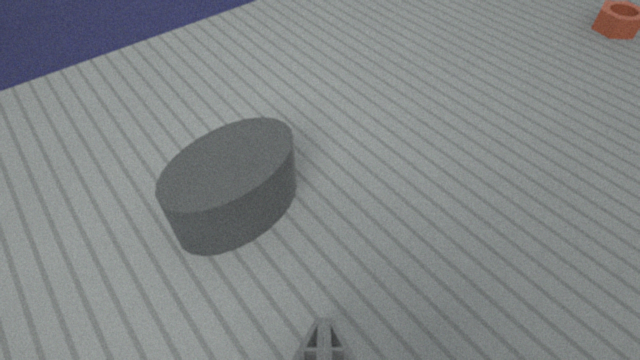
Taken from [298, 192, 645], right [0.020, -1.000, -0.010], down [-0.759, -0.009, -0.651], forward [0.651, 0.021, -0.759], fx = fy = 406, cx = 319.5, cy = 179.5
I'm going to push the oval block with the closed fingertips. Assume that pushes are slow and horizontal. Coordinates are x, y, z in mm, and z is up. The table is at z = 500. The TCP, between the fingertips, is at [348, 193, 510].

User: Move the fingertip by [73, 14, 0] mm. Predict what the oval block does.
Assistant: It slides, and turns counterclockwise by about 10° (seen from above).
